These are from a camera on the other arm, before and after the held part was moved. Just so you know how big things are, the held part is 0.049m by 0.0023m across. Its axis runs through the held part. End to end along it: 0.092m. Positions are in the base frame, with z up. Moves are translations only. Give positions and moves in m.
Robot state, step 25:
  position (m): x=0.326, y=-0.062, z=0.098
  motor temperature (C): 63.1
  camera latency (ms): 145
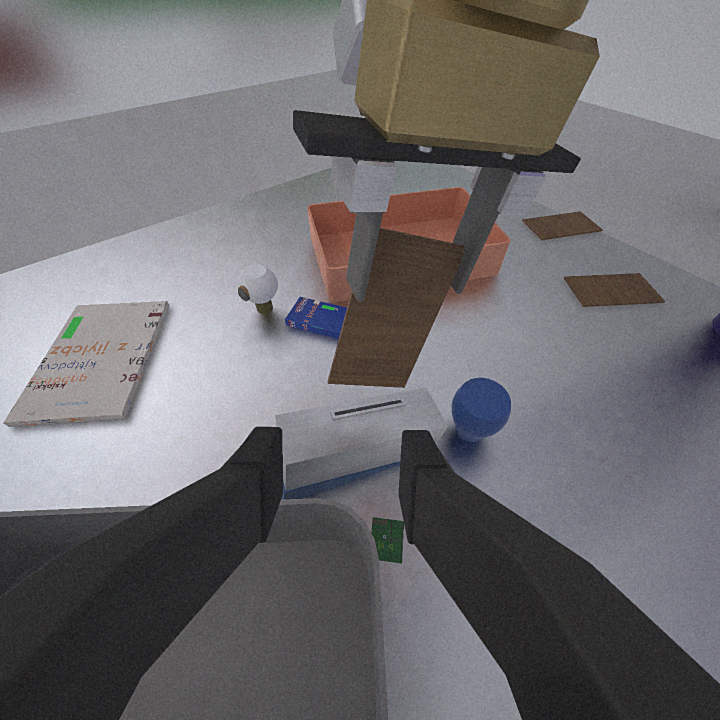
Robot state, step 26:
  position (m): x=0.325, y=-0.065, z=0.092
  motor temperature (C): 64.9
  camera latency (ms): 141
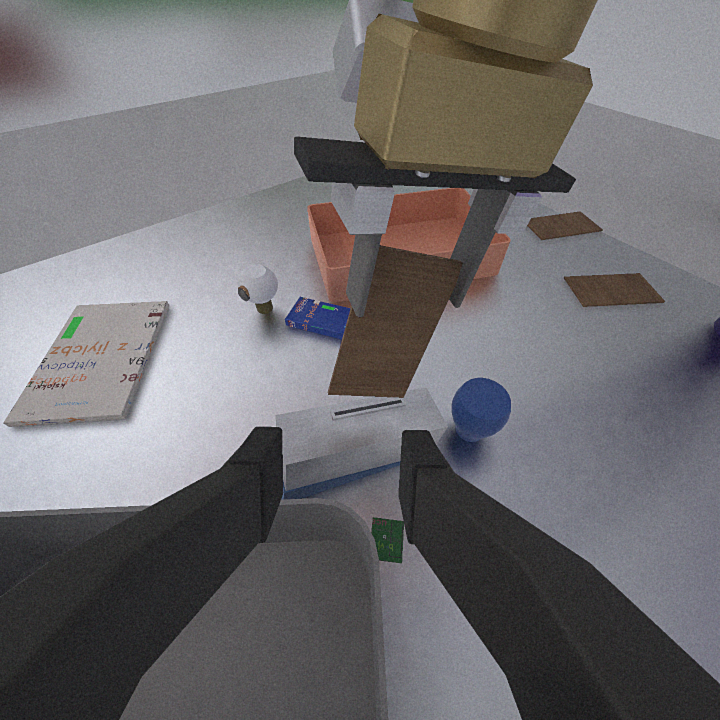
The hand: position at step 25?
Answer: x=0.326, y=-0.062, z=0.098
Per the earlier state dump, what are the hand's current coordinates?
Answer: x=0.325, y=-0.065, z=0.092
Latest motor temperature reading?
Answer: 64.9 C
